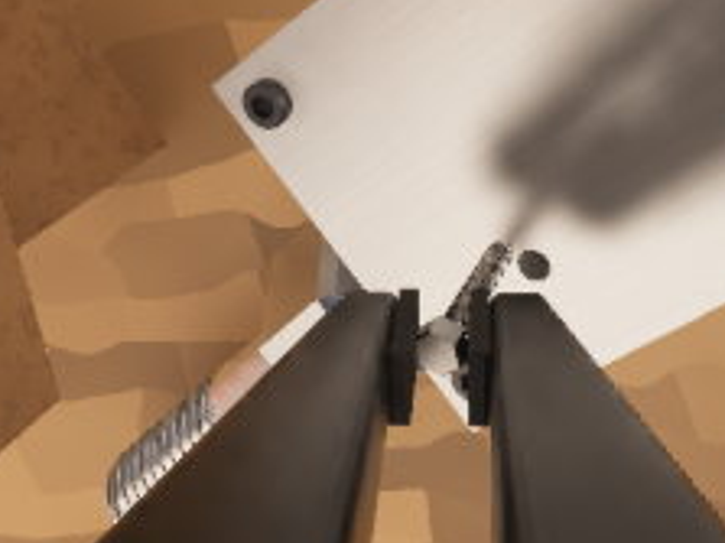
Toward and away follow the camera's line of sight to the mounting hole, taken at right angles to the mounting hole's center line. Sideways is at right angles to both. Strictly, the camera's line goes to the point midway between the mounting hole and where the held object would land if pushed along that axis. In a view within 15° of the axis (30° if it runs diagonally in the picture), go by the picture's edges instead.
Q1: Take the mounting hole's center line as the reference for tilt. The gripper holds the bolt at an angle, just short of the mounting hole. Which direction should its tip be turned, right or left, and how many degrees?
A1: Right, 2 degrees
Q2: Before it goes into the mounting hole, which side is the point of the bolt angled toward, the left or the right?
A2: It's angled toward the left.
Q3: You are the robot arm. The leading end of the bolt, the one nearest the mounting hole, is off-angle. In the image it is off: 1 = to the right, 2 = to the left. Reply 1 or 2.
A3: 2
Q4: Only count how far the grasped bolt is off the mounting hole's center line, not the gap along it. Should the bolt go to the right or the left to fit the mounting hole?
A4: It should go to the right.
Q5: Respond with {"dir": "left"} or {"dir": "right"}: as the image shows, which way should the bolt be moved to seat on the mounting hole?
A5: {"dir": "right"}
